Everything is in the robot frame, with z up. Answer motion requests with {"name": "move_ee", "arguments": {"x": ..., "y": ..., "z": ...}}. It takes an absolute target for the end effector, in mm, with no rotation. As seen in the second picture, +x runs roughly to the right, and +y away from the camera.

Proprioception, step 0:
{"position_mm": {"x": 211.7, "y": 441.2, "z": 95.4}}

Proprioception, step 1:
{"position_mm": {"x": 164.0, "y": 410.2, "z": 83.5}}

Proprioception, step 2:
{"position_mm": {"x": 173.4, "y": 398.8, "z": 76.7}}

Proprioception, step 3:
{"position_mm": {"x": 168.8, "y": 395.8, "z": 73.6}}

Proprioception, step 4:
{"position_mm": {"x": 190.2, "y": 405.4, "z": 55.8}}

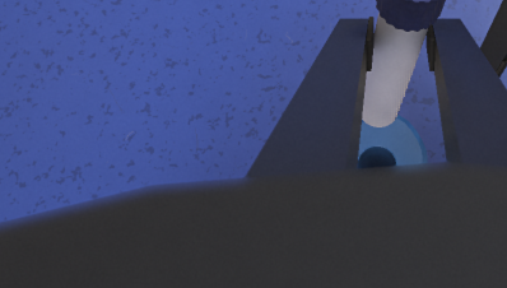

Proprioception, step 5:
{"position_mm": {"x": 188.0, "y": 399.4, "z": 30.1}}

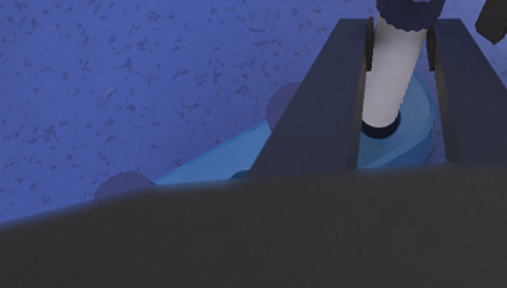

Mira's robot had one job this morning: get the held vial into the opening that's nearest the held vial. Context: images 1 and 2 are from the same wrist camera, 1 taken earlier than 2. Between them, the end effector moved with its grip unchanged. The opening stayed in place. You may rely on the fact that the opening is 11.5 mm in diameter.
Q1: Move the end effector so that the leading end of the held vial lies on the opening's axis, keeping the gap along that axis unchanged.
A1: {"name": "move_ee", "arguments": {"x": 188.1, "y": 399.1, "z": 30.1}}
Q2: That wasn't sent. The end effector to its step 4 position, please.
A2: {"name": "move_ee", "arguments": {"x": 190.2, "y": 405.4, "z": 55.8}}
